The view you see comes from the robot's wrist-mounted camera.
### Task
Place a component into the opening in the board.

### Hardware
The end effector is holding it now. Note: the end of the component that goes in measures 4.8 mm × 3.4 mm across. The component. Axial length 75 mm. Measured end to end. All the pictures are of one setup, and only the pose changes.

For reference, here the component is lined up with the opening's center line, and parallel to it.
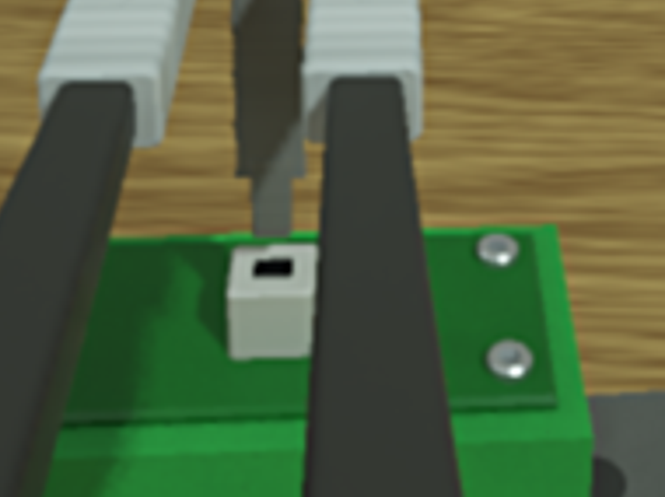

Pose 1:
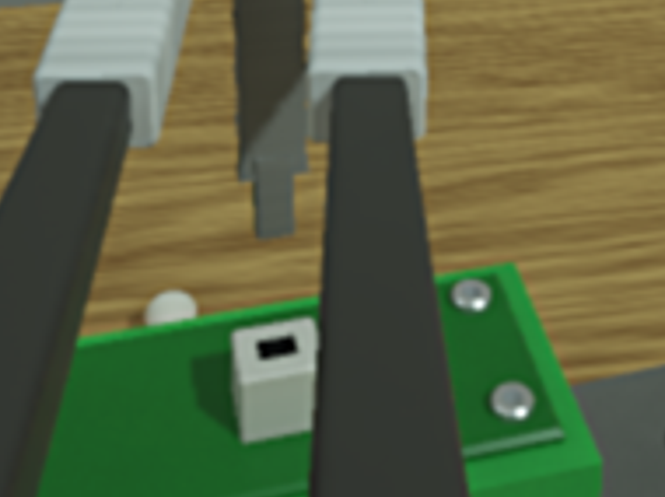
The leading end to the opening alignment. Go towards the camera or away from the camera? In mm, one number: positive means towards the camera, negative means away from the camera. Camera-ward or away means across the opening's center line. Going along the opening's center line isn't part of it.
0.0

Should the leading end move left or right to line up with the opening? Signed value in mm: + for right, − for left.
0.0
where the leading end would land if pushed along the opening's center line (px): (276, 347)

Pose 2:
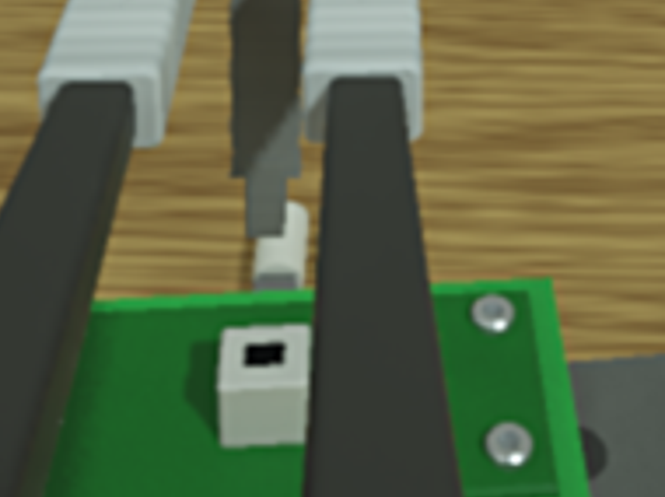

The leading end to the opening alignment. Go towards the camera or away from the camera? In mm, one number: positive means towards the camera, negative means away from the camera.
+9.1

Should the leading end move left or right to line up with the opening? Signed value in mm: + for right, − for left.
-0.7
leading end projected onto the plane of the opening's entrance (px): (268, 296)

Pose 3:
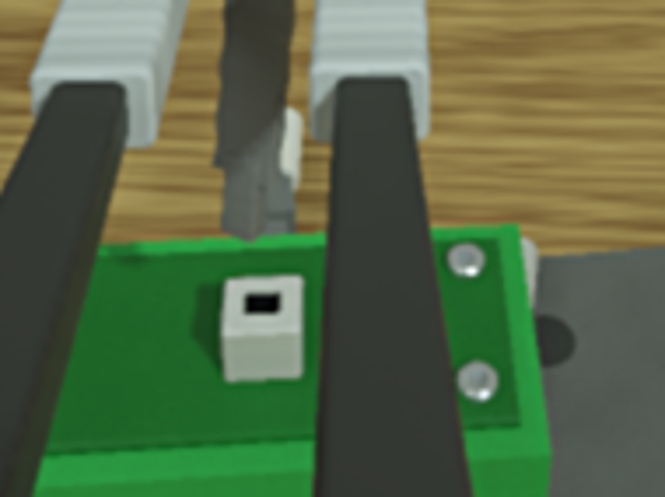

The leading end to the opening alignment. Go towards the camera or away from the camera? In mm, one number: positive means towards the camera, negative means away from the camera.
-9.7

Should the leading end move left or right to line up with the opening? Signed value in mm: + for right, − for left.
+2.1
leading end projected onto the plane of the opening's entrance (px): (249, 367)

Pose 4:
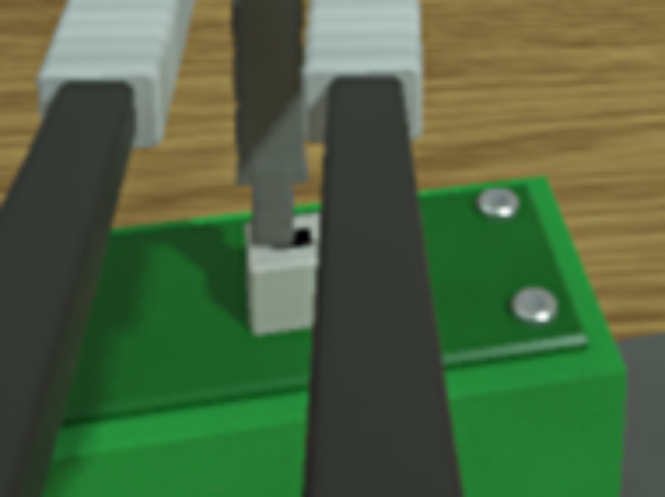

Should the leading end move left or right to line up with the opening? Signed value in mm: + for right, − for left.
+2.1
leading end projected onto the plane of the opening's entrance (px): (273, 239)

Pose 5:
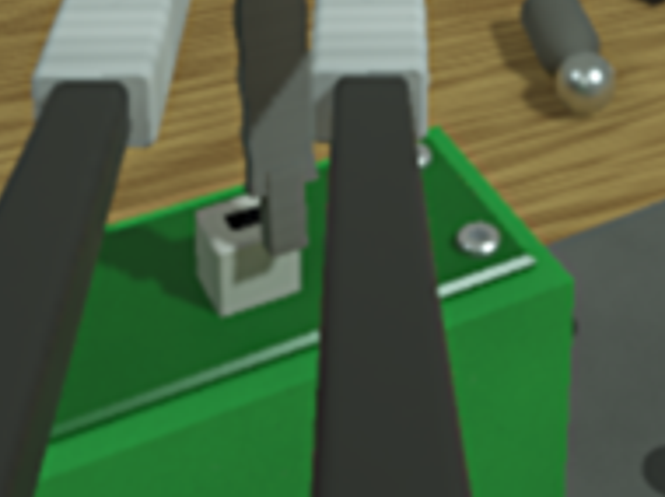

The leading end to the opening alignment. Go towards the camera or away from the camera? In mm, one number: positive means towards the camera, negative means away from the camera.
-6.6

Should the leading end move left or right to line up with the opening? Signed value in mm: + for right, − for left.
-4.6
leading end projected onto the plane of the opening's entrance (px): (285, 249)

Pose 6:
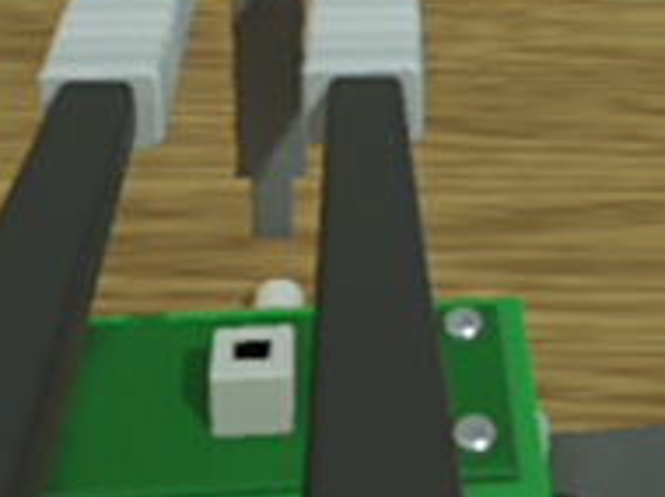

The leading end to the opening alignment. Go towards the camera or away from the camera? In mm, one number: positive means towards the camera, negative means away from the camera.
-7.7

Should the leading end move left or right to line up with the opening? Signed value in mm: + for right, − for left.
-3.0
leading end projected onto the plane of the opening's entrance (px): (276, 391)

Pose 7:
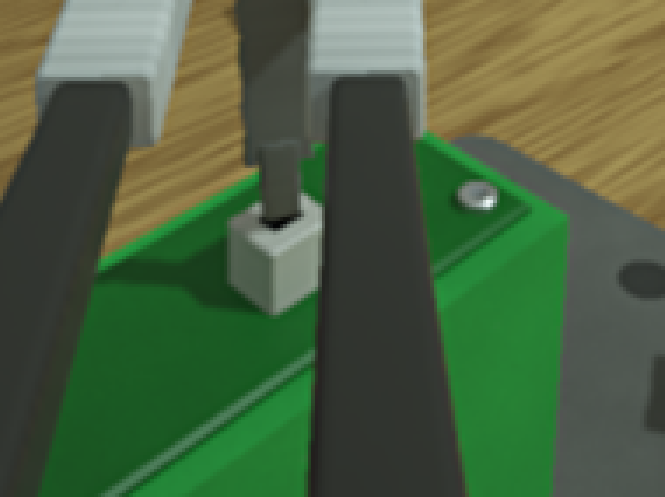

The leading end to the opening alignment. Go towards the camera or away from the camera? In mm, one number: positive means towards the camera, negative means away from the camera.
-1.5

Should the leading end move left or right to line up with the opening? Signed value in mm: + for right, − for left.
+0.1
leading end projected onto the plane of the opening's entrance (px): (281, 224)
